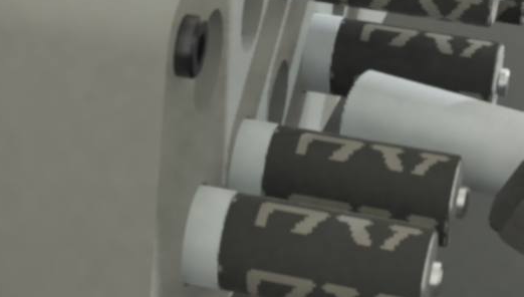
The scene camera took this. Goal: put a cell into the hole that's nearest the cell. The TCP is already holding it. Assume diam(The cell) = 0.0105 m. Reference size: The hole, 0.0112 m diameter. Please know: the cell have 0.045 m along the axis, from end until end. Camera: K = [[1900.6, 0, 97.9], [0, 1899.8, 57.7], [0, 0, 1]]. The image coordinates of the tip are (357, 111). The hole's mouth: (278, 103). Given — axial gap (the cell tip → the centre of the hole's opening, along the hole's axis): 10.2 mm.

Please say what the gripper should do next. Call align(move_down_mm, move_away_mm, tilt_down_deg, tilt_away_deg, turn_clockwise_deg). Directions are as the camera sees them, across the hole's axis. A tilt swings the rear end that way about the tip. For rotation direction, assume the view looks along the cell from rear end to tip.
align(0.7, 2.0, -6, 13, 0)
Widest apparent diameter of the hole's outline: 90 px
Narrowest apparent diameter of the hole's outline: 16 px
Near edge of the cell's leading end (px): (342, 107)
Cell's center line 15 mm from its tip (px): (472, 144)
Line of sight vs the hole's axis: 80°
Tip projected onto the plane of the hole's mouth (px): (276, 98)
